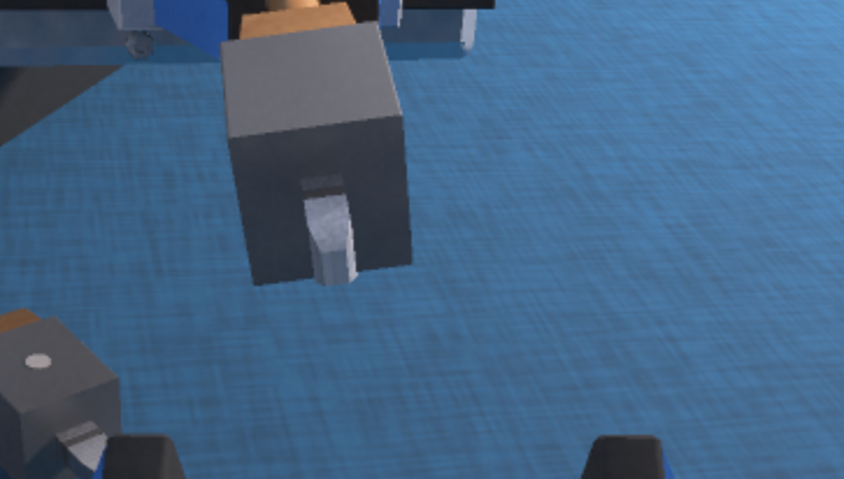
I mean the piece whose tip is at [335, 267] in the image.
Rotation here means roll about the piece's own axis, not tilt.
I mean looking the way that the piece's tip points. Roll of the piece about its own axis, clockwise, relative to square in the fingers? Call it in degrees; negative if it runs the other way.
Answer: 11
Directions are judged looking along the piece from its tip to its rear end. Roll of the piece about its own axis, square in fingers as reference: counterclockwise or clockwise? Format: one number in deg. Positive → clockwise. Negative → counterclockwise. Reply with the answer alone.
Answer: -11
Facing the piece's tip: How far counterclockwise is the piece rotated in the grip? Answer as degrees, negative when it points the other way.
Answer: 11
